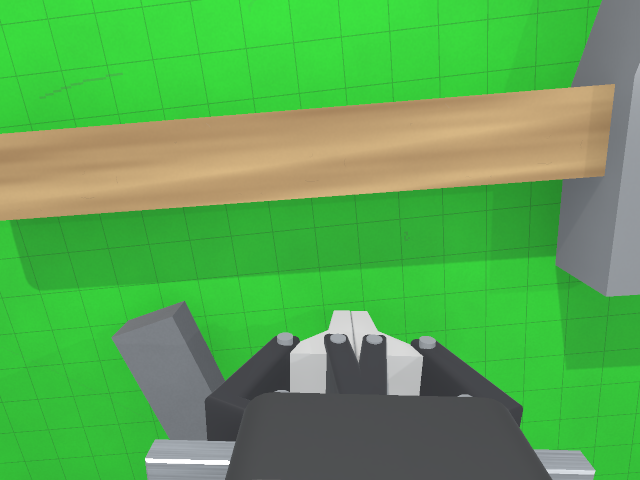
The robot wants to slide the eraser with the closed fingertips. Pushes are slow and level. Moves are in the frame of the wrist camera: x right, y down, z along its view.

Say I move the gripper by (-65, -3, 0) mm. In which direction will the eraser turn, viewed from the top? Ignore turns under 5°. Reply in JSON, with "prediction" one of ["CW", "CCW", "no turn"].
{"prediction": "CCW"}

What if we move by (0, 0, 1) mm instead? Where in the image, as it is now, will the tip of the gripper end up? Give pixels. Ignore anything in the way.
(349, 331)

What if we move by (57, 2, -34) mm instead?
(574, 366)

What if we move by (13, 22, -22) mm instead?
(400, 423)
